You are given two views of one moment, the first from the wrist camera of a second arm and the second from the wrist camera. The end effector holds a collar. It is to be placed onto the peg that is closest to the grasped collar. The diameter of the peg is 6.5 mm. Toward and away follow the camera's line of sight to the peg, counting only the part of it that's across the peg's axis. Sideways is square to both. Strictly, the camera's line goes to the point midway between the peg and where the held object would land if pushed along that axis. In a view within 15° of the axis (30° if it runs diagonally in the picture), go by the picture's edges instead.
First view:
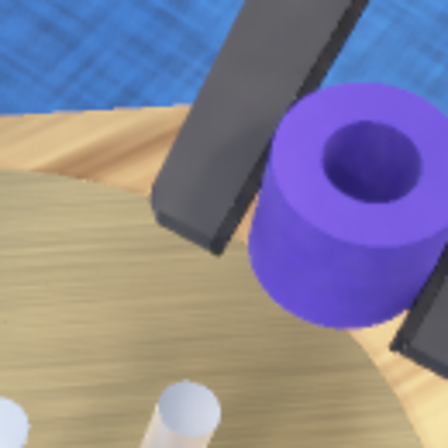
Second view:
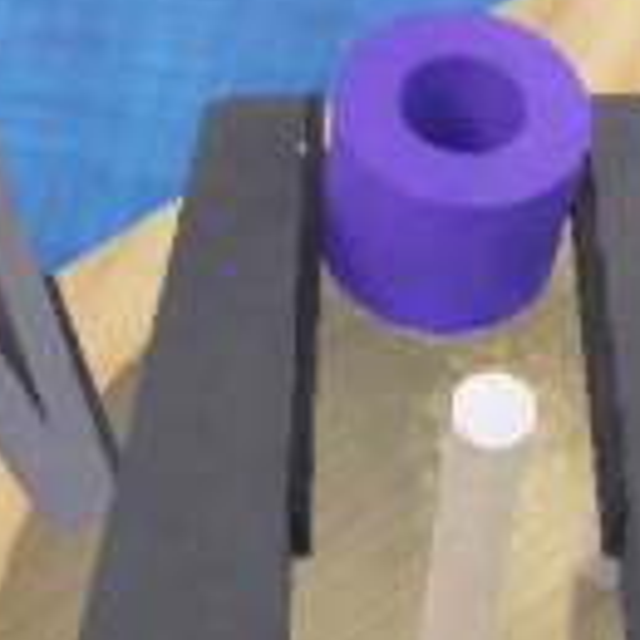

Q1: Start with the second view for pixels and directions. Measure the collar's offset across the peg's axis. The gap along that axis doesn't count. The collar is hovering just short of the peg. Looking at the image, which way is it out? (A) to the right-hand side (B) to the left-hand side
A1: B
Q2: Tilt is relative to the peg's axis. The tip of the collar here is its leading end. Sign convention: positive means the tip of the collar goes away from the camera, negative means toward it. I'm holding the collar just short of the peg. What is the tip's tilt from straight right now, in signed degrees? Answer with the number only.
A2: -5
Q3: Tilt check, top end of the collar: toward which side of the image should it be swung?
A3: Left
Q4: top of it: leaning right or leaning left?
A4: right
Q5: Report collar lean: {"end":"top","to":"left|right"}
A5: {"end":"top","to":"right"}
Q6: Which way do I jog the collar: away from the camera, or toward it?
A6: away
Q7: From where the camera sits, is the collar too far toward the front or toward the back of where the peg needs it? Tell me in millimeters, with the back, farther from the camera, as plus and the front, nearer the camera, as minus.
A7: -4.1 mm
